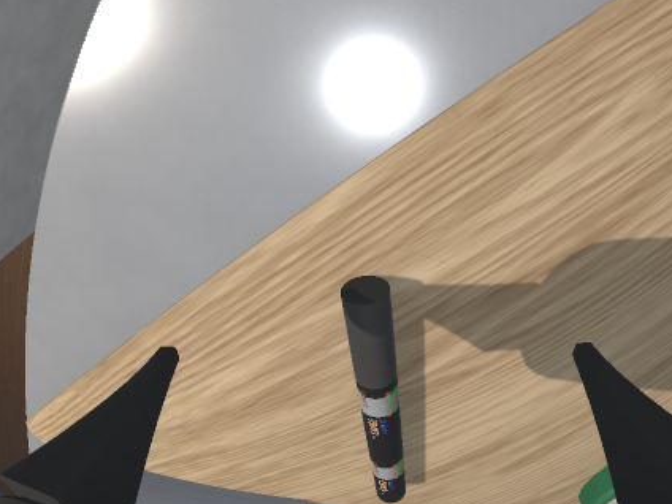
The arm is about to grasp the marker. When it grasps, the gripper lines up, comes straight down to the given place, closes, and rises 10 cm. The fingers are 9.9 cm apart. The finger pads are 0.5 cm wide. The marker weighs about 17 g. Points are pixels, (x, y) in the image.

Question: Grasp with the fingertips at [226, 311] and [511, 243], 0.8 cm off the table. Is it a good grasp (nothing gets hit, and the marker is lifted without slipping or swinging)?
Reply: No
